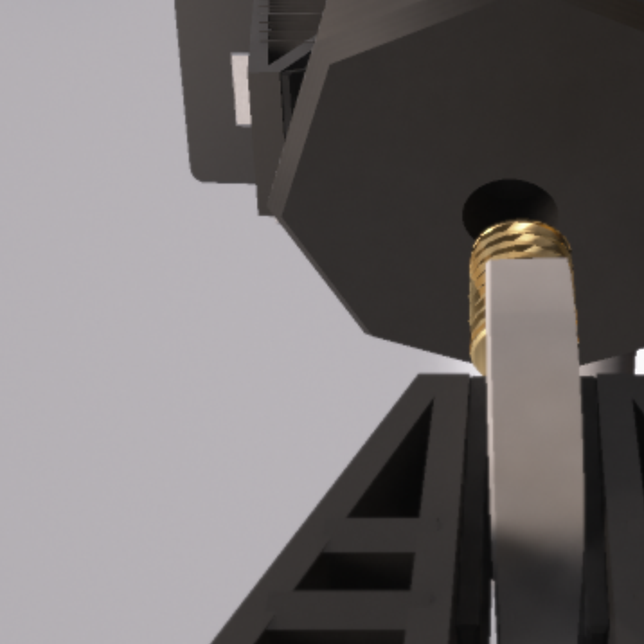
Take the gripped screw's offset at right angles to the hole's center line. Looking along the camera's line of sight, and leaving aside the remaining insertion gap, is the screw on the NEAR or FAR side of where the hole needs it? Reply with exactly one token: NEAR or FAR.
NEAR

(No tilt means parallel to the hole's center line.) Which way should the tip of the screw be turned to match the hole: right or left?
Right

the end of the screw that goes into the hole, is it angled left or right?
left

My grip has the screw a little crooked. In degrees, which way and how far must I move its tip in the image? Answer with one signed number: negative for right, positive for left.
-2°

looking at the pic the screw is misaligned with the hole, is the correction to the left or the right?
to the left

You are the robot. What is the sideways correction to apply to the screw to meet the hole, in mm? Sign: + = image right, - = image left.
-1.1 mm
